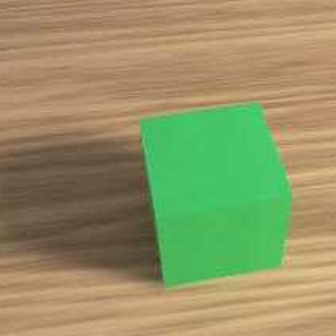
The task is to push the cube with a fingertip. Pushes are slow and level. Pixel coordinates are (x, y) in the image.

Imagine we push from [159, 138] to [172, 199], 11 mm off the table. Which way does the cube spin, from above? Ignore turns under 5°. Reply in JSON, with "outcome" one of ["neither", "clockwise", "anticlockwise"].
{"outcome": "anticlockwise"}
